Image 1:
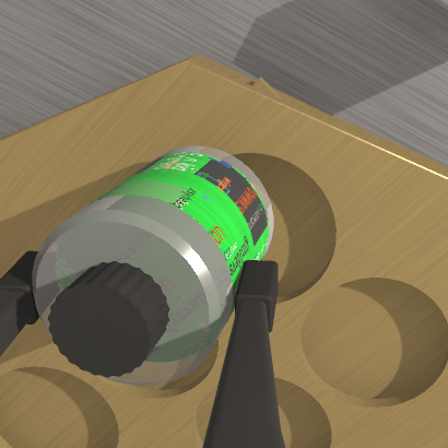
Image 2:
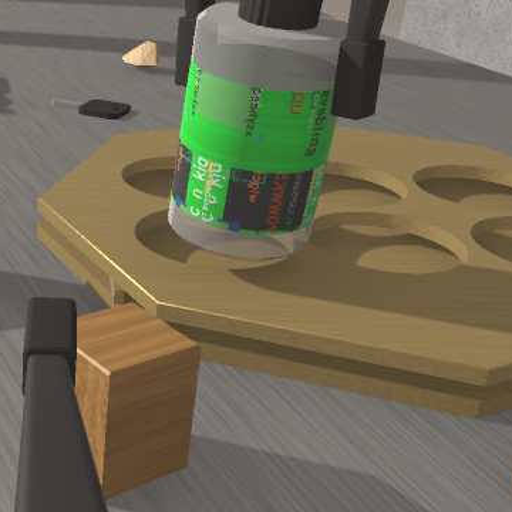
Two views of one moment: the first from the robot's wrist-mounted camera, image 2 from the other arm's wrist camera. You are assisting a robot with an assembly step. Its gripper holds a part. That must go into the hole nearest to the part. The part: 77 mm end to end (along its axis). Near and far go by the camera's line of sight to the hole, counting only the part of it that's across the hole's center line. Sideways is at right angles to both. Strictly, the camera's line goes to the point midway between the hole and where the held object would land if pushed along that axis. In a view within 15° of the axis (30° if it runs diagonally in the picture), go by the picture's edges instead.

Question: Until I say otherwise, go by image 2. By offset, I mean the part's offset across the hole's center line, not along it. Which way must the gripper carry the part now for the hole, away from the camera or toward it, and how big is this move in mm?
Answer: Away from the camera, 15.1 mm.

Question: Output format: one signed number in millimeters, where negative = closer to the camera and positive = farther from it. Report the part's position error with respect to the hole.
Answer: -15.1

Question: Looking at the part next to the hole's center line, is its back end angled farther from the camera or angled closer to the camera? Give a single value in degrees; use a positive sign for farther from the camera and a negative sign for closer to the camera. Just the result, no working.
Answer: -4

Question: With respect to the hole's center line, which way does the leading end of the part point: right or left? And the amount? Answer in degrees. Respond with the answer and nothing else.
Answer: Left, 3 degrees

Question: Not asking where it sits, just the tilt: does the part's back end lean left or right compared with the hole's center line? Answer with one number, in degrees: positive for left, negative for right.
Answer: -3
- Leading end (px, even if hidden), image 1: (205, 215)
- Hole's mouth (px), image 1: (255, 233)
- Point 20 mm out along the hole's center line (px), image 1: (245, 257)
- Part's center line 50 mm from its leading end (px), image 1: (146, 279)
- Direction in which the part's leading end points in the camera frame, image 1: [0.12, -0.42, 0.90]
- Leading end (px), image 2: (237, 230)
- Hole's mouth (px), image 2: (213, 235)
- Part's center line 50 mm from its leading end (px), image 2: (267, 73)
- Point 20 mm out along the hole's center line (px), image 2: (220, 178)
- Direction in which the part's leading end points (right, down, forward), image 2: [-0.08, 0.84, 0.54]
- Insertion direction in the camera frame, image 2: [-0.04, 0.88, 0.48]
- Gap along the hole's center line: 8.6 mm
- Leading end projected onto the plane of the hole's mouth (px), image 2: (233, 255)
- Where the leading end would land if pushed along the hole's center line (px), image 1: (210, 206)

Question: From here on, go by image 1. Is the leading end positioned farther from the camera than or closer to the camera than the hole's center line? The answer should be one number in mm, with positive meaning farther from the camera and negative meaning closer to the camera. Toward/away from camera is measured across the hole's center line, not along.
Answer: -1.4

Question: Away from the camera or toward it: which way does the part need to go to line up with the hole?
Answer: away
